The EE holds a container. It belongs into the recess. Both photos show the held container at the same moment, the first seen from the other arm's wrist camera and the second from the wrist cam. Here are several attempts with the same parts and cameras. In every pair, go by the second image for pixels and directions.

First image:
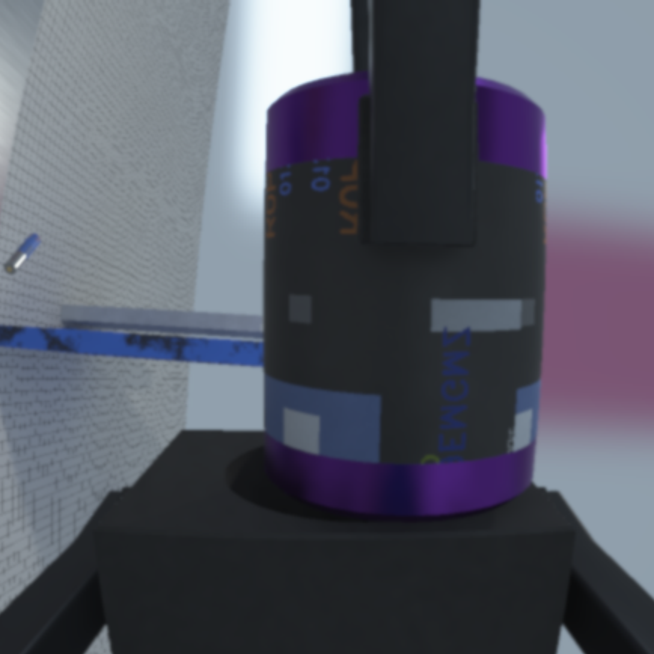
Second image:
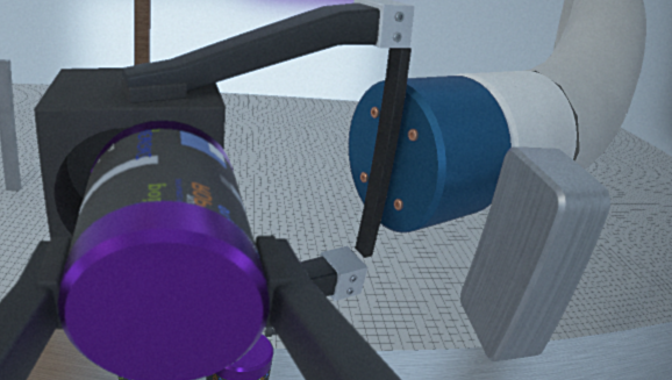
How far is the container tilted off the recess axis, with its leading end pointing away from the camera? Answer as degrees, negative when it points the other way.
1

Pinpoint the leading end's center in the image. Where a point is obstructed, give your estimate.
(162, 185)

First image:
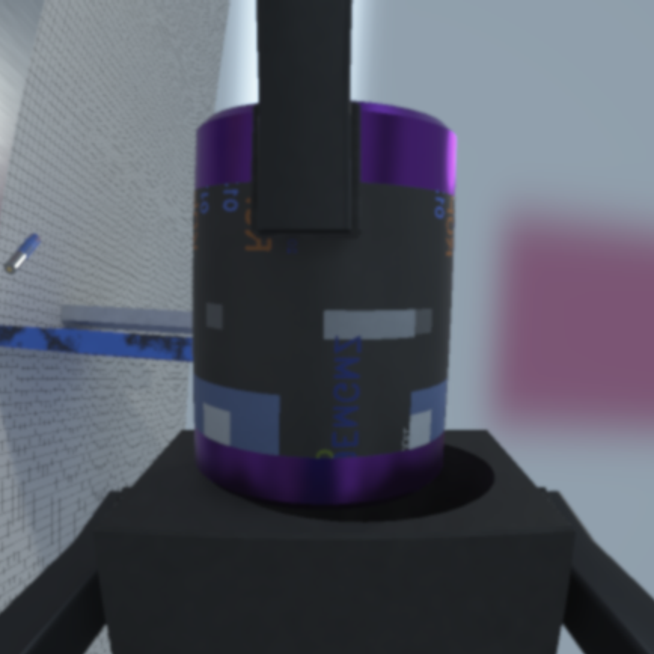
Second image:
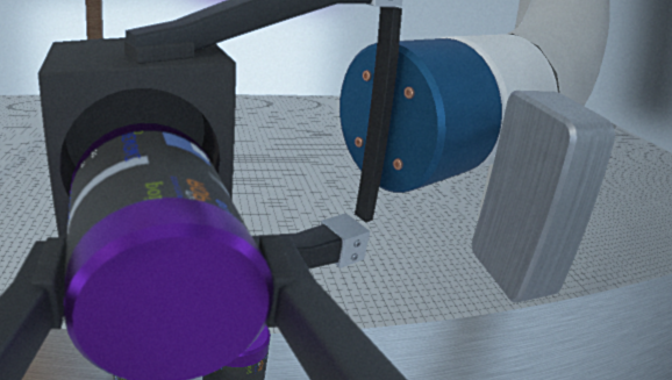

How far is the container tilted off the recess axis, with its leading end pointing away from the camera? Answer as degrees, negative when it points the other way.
1

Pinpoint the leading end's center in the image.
(143, 188)

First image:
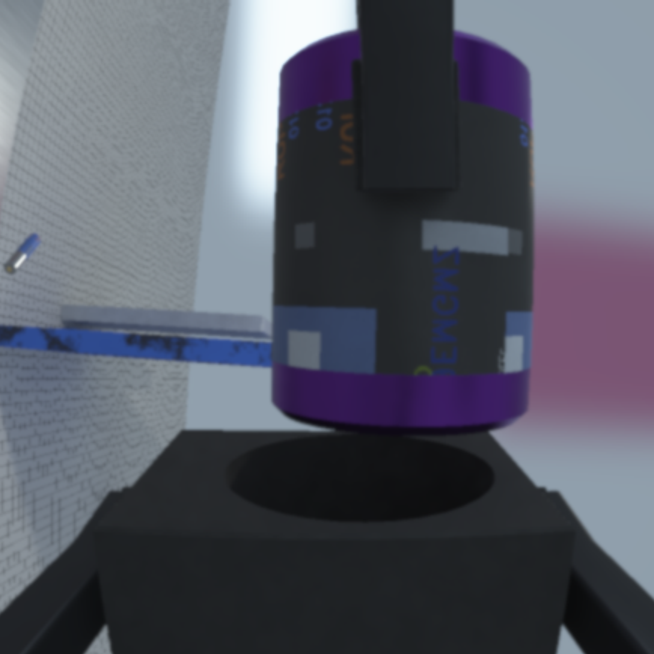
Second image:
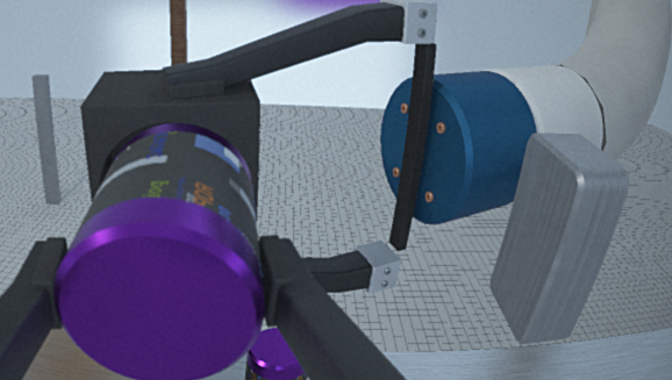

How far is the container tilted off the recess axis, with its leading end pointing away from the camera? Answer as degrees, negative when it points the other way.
1

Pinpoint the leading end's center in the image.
(180, 189)

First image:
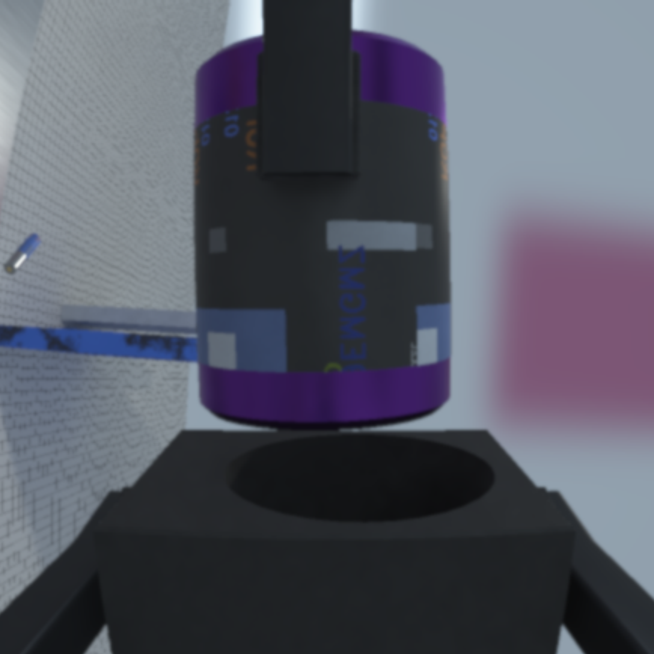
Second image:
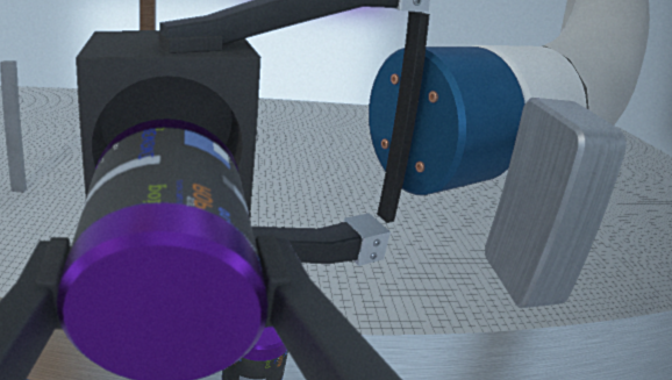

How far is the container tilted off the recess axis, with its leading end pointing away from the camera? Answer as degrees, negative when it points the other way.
-1

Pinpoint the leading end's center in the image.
(167, 183)

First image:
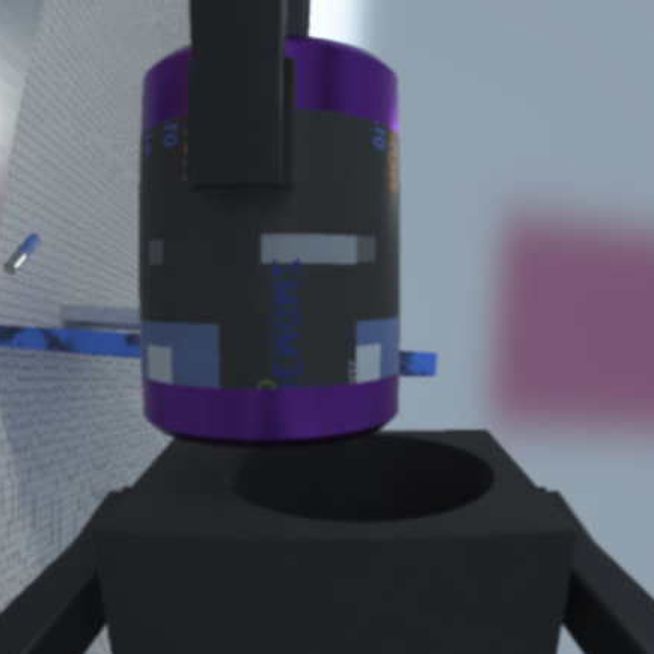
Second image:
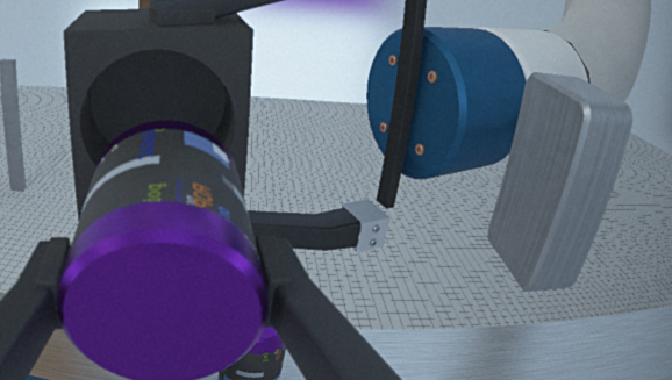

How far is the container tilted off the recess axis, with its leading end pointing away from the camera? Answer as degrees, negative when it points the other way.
0

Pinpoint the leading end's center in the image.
(166, 185)

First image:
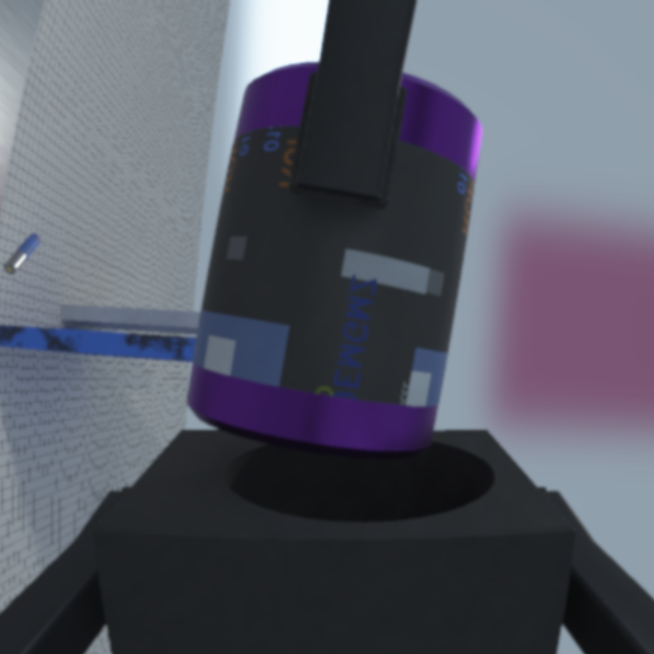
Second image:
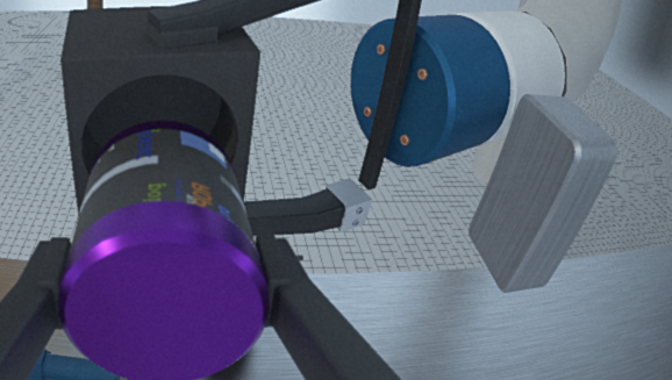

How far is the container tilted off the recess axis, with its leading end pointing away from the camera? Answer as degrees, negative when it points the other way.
11

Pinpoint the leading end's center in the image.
(162, 185)
